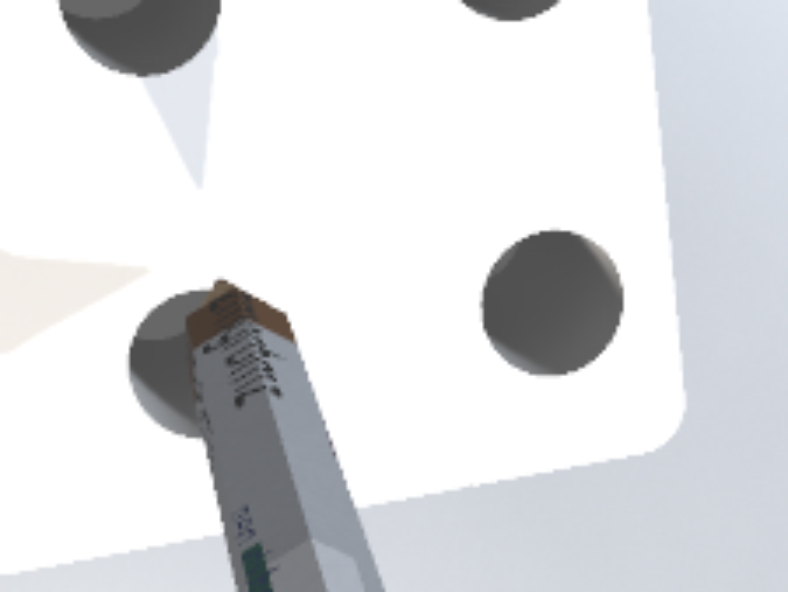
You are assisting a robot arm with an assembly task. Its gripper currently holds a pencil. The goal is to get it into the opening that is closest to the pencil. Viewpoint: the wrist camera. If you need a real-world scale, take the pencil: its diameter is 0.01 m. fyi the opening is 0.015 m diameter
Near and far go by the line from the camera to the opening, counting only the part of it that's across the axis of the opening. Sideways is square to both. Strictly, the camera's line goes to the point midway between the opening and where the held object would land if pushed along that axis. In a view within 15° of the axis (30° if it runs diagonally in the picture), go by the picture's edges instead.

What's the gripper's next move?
Tilt the pencil's back end 5° right, pivoting on its leading end. Shift the pencil 5 mm left and 9 mm to the far side. Then guide it straight in.
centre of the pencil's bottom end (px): (220, 283)
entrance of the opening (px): (205, 365)
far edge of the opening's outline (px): (244, 428)
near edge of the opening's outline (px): (164, 300)
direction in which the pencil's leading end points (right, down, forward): [-0.22, -0.43, 0.87]
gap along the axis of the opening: 10 mm
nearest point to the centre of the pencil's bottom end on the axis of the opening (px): (219, 390)
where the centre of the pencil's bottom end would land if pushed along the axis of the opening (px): (206, 261)
